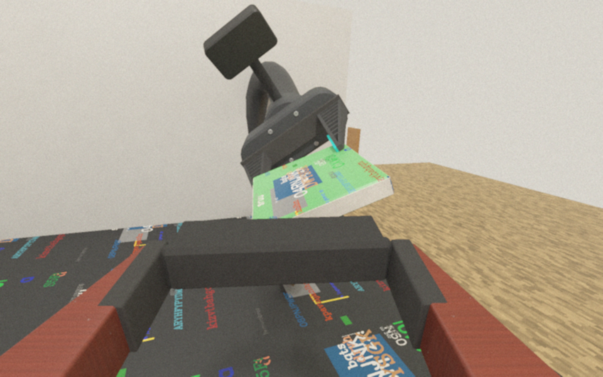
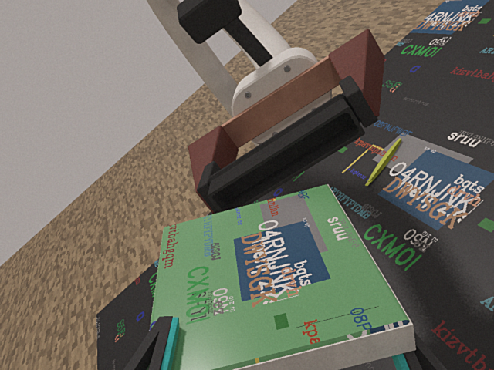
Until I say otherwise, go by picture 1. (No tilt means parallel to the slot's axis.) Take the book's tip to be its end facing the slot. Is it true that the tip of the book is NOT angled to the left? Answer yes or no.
yes

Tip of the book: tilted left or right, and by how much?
Right by 5°

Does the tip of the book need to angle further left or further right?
Further left

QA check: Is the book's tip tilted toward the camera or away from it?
The tip is tilted 4° toward the camera.

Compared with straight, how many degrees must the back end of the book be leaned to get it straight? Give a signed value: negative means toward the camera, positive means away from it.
-4°

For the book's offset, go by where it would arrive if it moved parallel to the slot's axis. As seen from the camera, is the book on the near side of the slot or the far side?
far

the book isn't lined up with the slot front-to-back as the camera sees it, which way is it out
back, away from the camera

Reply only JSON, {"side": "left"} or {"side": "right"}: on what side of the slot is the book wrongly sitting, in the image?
{"side": "right"}
